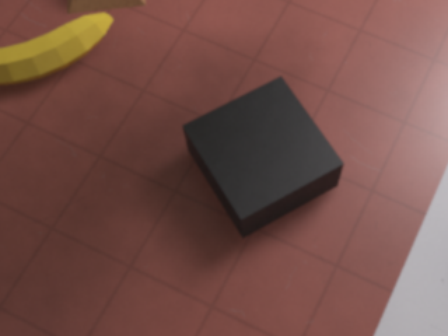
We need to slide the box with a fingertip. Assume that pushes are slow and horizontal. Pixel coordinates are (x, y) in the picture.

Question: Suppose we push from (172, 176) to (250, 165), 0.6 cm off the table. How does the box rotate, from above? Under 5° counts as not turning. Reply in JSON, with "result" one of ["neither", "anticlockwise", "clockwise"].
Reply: {"result": "neither"}
